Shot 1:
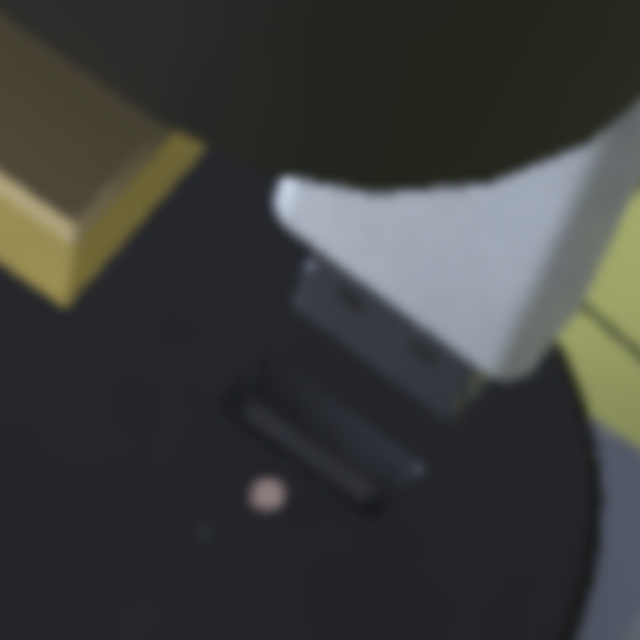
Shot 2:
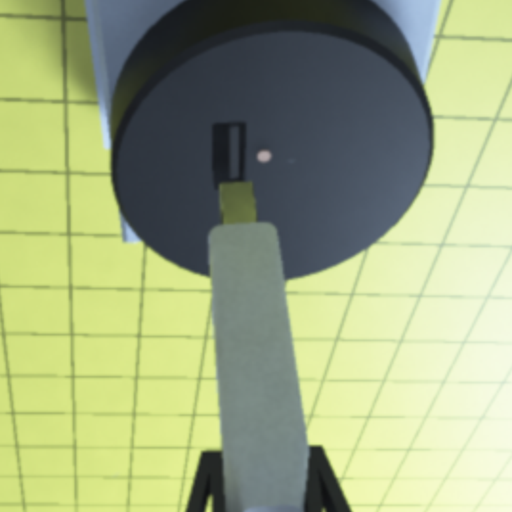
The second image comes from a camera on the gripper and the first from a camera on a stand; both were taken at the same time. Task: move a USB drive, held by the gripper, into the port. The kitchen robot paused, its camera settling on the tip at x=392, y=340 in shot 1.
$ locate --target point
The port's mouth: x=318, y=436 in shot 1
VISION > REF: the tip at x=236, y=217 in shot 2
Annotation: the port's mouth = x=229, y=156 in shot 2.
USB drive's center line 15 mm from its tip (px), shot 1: x=437, y=231
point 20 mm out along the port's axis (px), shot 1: x=350, y=289
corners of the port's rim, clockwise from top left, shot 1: x=262, y=350, x=423, y=465, x=375, y=522, x=213, y=406
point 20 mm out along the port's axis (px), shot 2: x=239, y=249
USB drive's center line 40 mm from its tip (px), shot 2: x=260, y=446
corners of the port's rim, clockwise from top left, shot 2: x=211, y=123, x=246, y=121, x=245, y=188, x=212, y=190
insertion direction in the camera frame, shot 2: [-0.04, -0.81, 0.59]
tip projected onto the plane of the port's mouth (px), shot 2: x=227, y=138
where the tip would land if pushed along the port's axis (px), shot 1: x=363, y=464
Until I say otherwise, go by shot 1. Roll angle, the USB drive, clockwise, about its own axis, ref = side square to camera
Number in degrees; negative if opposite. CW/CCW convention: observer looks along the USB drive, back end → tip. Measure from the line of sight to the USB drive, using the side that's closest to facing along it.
16
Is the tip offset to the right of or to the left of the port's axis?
right
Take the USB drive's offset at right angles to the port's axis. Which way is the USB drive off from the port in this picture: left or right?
right
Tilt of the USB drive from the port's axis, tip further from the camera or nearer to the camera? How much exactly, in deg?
further, 1°
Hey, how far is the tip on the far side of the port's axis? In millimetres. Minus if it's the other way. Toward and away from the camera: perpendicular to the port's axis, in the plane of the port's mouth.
-1.2
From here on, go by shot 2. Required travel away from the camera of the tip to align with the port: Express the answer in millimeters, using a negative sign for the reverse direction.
3.4
